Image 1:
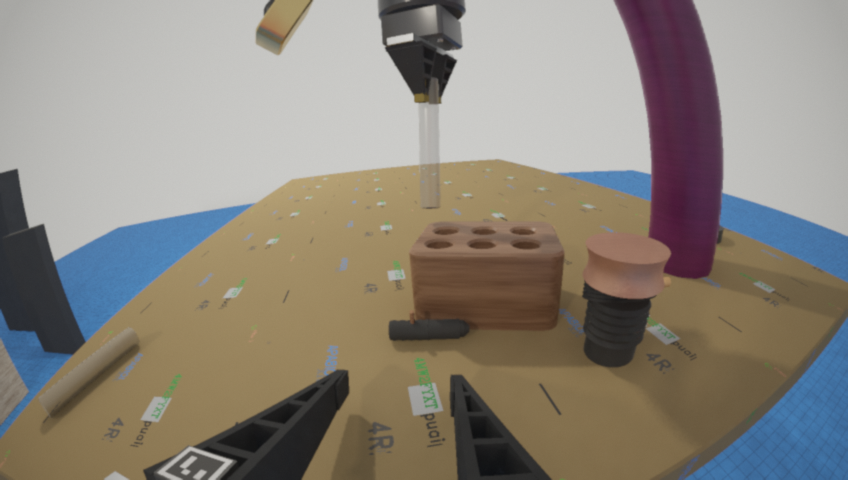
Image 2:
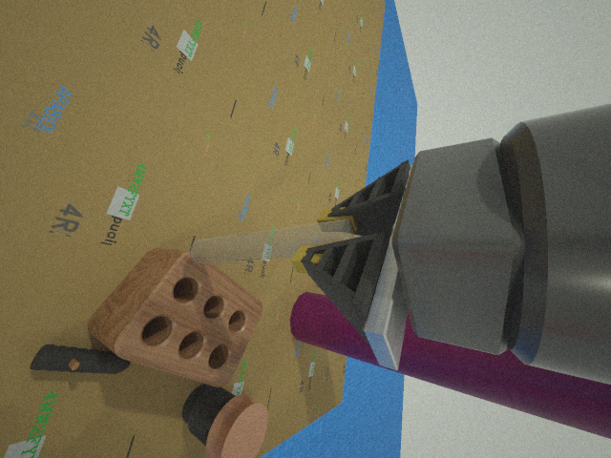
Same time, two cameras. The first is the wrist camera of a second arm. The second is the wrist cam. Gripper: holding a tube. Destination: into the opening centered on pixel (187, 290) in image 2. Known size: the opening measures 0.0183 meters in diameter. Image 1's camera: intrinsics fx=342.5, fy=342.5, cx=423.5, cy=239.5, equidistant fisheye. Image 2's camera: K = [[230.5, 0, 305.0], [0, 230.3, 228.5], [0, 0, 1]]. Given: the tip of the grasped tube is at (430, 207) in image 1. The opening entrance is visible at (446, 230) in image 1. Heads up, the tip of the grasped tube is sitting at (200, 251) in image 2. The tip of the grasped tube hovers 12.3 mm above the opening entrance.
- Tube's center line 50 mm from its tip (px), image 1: (429, 147)
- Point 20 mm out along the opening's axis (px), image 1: (444, 204)
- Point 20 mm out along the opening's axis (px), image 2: (203, 294)
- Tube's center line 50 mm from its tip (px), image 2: (255, 246)
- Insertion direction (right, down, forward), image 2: [-0.82, 0.01, 0.57]
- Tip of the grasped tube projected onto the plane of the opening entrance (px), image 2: (190, 250)
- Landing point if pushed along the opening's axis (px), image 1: (431, 222)

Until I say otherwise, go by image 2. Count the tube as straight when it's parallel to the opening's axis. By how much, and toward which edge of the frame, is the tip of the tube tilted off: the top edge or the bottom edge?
7° toward the bottom edge

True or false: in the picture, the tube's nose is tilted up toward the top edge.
False

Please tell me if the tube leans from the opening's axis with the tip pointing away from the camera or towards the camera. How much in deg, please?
Towards, 4°

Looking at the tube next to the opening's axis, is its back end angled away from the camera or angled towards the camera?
Away

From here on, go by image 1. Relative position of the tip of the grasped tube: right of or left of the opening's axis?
Left
